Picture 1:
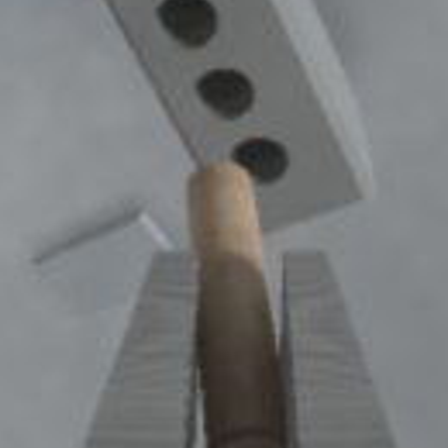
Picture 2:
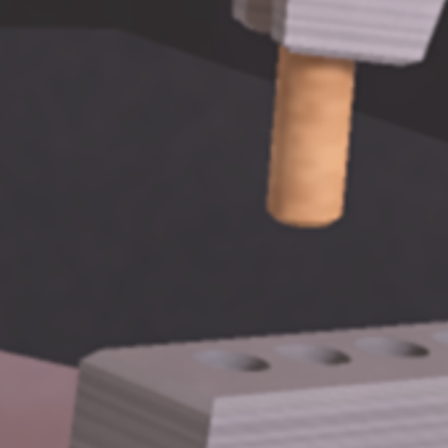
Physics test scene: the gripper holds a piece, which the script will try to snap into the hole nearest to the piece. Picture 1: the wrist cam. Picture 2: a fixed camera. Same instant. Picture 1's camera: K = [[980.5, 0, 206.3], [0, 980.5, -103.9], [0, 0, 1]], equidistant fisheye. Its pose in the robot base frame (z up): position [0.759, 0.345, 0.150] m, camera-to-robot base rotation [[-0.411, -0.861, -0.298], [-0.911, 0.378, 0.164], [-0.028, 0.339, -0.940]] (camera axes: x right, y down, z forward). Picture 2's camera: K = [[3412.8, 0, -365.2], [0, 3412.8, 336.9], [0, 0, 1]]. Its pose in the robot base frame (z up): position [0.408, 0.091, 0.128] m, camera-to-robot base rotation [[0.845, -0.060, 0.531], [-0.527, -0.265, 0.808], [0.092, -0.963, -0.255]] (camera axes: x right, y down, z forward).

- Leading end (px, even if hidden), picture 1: (218,182)
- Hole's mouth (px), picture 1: (224,94)
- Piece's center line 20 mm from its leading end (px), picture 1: (231,295)
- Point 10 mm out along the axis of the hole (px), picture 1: (223,133)
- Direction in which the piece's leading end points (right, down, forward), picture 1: [-0.07, -0.43, 0.90]
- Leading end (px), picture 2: (303,217)
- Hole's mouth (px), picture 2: (313,354)
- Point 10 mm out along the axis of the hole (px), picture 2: (325,273)
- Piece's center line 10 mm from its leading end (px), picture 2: (310,136)
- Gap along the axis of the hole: 16.4 mm
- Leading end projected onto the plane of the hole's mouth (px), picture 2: (283,351)
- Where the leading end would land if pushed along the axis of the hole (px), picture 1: (220,115)
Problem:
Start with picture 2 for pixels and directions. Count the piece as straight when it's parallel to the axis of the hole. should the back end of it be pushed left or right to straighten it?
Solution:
right
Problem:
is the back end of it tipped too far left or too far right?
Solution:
left
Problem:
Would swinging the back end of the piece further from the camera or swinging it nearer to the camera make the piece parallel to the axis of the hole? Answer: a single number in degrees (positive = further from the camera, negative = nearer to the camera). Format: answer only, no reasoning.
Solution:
7
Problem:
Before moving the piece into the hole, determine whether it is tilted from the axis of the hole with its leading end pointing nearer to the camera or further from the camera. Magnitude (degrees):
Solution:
7 degrees further
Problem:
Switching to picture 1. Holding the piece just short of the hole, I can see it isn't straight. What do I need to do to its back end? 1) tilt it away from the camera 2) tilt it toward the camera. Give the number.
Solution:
2
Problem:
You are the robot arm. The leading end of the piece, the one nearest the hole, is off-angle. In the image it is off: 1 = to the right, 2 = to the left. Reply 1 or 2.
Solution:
2
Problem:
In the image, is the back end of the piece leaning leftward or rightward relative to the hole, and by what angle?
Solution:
Rightward, 5°
